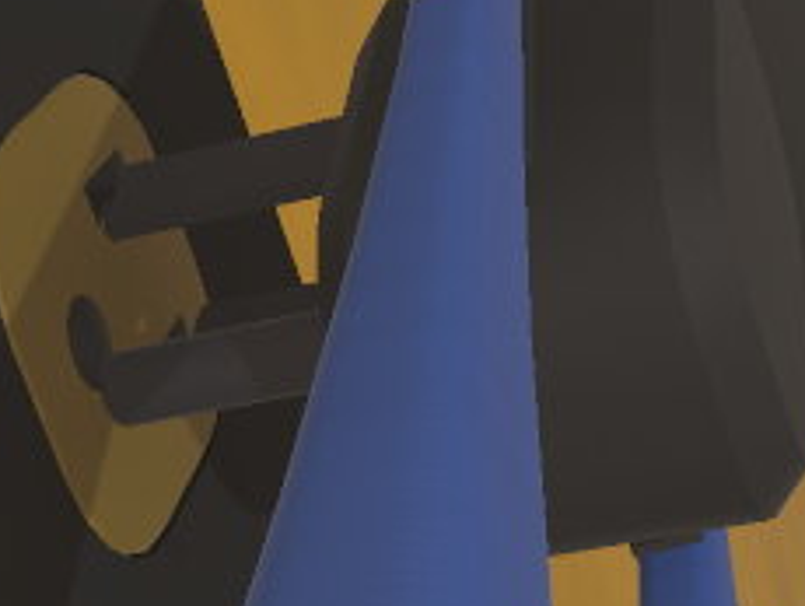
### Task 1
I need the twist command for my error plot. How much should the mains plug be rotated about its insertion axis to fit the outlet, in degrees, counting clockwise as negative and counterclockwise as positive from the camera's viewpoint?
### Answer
-16°
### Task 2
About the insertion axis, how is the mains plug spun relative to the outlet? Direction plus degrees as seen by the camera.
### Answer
CCW 16°
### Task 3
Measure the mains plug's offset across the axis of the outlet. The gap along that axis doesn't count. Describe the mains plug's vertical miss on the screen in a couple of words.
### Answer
Too far down
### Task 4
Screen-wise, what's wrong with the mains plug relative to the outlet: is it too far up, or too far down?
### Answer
It's too far down on the screen.
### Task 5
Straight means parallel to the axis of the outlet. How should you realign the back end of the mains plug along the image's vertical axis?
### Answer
Tilt it up
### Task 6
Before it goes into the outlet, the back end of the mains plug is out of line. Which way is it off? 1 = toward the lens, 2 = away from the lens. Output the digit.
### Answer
1
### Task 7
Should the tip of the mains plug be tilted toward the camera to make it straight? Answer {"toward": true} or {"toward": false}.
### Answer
{"toward": true}
